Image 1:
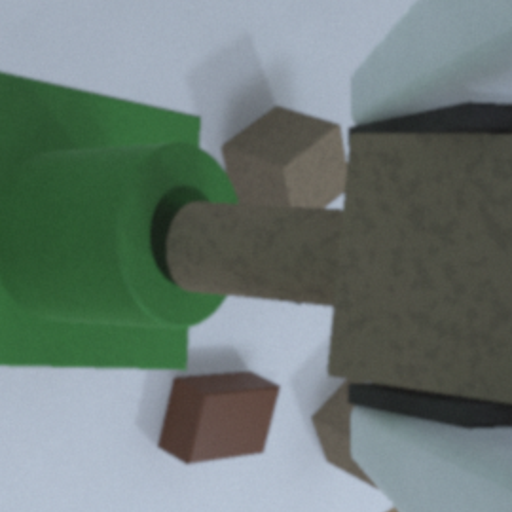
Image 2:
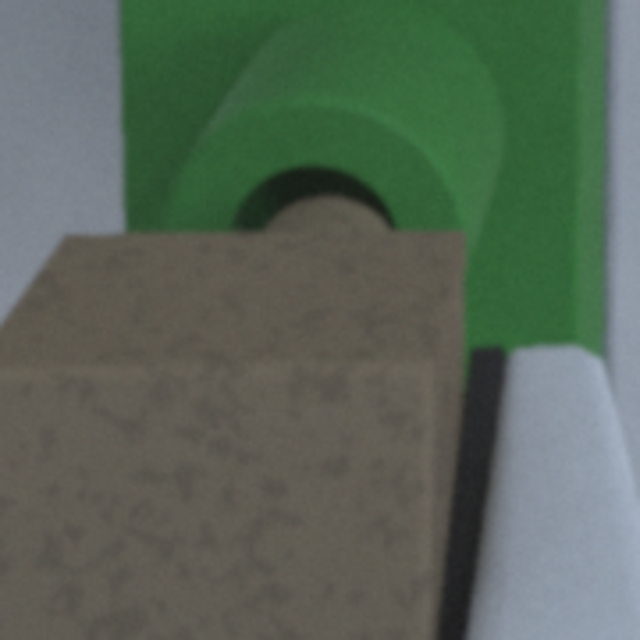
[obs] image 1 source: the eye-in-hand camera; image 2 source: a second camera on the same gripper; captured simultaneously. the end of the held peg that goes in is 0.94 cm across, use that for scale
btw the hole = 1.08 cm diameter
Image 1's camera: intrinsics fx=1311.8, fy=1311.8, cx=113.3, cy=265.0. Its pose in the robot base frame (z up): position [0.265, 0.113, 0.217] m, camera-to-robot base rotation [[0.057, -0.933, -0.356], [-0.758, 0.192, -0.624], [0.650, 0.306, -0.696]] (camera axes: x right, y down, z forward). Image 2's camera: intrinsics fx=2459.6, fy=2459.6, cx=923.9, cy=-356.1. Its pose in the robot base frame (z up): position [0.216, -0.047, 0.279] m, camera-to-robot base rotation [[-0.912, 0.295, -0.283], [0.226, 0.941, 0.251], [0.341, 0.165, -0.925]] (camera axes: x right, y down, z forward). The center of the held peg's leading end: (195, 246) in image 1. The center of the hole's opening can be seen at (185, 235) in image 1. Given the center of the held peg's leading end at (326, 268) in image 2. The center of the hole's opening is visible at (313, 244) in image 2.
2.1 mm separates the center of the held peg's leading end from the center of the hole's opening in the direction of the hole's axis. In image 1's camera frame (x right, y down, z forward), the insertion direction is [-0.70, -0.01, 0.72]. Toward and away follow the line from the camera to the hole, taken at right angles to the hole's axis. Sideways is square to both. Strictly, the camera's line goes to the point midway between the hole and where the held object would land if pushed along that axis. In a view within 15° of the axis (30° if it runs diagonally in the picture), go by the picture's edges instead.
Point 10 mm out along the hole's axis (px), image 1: (258, 235)
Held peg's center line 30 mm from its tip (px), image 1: (460, 267)
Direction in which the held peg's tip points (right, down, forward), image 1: [-0.75, -0.07, 0.66]
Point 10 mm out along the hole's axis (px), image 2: (281, 312)
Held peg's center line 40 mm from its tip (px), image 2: (213, 557)
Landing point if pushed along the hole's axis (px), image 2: (333, 255)
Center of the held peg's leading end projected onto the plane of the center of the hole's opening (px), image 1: (180, 246)
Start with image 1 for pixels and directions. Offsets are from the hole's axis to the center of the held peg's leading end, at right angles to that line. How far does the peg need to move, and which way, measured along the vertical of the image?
1.2 mm toward the top
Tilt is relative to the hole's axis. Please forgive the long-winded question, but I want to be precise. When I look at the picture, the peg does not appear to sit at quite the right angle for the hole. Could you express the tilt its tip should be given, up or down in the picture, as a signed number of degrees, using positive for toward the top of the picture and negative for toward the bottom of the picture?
-3°
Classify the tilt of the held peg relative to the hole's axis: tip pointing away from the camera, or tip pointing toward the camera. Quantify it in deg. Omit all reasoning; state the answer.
Toward, 4 degrees
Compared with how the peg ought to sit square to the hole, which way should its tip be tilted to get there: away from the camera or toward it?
Away from the camera
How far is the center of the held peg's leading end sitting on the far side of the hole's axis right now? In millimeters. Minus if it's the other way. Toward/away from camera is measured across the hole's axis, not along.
-0.8
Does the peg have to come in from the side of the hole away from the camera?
No
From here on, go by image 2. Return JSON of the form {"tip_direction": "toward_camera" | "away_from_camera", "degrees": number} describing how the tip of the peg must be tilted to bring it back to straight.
{"tip_direction": "toward_camera", "degrees": 5}
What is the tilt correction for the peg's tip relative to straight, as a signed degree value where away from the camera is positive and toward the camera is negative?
-5°
